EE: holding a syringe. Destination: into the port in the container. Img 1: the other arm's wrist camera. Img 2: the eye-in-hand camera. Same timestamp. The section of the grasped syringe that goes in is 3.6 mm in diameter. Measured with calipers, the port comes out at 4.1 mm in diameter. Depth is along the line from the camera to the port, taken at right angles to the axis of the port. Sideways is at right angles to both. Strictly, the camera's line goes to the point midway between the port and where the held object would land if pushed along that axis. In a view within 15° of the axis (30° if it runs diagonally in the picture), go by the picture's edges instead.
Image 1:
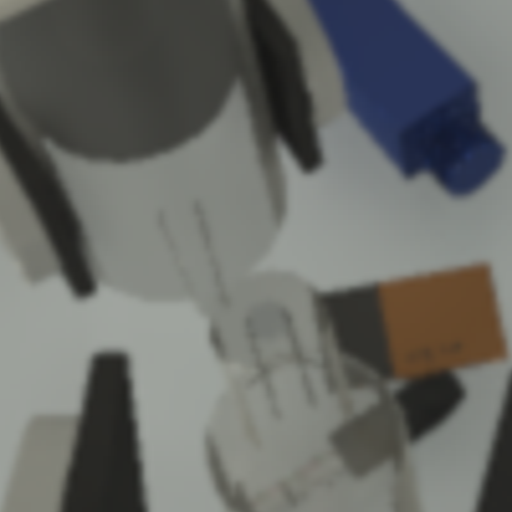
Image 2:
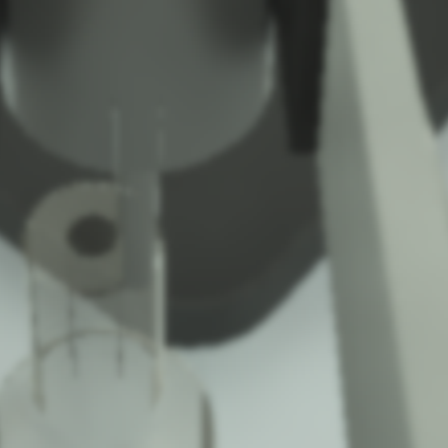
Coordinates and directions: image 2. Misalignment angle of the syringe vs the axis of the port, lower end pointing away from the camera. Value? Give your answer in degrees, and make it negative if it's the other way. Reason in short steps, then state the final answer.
Lower end at (137, 276)
20 mm back along its center line: (137, 93)
If it were straight, that would be at (134, 104)
The difference has a component of 11.5 px away from the camera
At about 10.78 px/mm, that's 11.5 / 10.78 = 1.1 mm
Its upper end leans asin(1.1 / 20) = 3° that way, so its lower end points towards the camera
=> -3
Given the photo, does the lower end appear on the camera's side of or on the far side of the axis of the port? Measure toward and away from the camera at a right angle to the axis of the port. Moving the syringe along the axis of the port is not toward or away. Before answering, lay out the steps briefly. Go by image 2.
Image 2: lower end at (137, 276), port at (92, 235)
Image 1: lower end at (212, 305), port at (267, 320)
Let g be the gap along the axis, d the offset away from image 2's camera, and s the offset to the right in image 2
s ≈ 3.4 mm
In image 2 it looks -3.2 mm out along the axis: 0.6 g + 0.8 d - 0.01 s = -3.2
In image 1 it looks 2.8 mm out along the axis: 0.46 g - 0.85 d - 0.24 s = 2.8
Solving: g = 0.2 mm, d = -4.1 mm
=> camera's side
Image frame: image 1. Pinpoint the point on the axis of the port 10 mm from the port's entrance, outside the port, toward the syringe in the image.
(252, 270)
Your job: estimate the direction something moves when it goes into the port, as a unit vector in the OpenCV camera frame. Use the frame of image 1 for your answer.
[0.01, 0.43, 0.90]
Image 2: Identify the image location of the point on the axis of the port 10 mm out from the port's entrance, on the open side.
(89, 154)
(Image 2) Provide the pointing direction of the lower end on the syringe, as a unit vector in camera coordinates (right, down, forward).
[-0.04, 0.82, 0.58]
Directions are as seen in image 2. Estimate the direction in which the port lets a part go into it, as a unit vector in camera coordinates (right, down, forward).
[-0.03, 0.78, 0.62]
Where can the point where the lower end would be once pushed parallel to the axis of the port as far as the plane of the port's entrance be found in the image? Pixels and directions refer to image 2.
(137, 277)
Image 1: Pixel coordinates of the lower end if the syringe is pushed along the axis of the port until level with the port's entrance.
(212, 306)
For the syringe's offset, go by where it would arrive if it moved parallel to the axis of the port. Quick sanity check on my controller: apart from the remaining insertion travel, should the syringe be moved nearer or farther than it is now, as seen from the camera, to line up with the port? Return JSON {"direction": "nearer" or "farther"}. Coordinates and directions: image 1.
{"direction": "nearer"}
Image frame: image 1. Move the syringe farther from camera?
No
